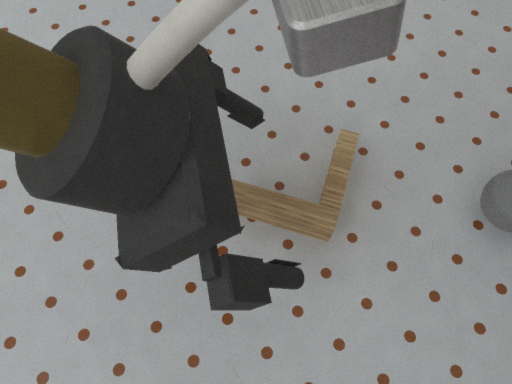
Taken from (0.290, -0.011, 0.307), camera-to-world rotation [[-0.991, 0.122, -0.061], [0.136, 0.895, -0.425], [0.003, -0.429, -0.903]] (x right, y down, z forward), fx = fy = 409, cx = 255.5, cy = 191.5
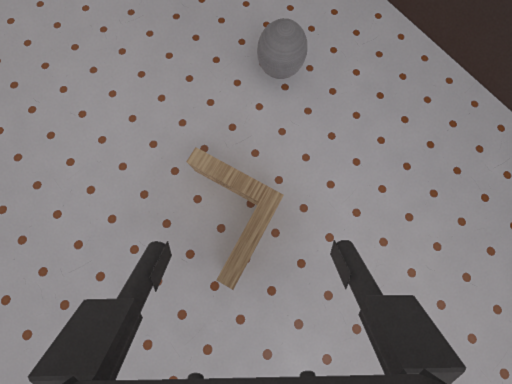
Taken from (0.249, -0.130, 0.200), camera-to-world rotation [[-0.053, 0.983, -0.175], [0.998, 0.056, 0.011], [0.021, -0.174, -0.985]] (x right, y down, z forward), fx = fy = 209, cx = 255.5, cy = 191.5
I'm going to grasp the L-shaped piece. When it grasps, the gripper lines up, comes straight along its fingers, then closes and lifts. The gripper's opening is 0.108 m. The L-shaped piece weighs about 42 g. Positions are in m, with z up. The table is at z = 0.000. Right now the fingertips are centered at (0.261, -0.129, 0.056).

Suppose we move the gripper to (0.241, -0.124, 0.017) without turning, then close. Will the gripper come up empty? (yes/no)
no

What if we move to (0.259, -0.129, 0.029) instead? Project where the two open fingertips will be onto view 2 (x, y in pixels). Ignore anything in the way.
(182, 241) and (318, 240)

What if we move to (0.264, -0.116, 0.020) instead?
(201, 249) and (330, 248)

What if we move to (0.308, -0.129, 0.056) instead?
(160, 325) and (332, 322)

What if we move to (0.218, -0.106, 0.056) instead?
(211, 187) and (363, 186)

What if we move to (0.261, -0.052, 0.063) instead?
(287, 255) and (453, 254)

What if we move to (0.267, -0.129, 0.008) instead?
(190, 249) and (311, 248)
